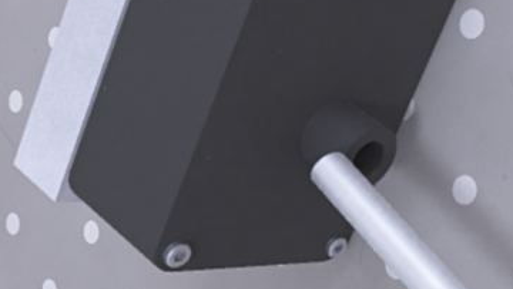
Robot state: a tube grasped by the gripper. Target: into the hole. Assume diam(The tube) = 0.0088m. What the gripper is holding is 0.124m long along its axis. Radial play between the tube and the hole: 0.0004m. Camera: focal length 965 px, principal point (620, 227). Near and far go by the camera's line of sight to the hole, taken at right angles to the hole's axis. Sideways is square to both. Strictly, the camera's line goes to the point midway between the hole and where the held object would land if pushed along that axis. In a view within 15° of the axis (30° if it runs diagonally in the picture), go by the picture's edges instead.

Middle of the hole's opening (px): (369, 159)
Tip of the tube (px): (328, 168)
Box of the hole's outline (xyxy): [353, 142, 384, 177]
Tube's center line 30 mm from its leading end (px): (410, 258)
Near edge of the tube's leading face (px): (318, 161)
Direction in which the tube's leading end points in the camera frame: [-0.68, -0.66, 0.33]
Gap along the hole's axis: 3 mm
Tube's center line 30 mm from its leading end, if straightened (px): (422, 237)
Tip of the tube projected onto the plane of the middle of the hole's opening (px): (319, 161)
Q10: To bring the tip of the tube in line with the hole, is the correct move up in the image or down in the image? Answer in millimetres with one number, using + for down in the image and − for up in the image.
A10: -7
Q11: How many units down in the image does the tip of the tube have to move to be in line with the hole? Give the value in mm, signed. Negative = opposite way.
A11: -7
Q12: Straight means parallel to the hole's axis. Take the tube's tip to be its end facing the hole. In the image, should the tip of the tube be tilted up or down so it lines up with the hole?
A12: down
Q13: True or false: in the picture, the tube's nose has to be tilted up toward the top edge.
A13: False
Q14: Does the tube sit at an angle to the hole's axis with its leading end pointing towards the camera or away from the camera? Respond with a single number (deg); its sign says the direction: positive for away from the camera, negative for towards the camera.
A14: -4
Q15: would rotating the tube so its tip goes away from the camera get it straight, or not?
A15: yes
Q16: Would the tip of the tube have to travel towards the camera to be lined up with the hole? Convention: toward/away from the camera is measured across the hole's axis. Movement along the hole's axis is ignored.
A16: No
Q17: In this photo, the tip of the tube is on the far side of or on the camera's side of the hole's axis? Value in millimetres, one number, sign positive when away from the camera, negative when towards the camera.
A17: -14
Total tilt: 11 degrees
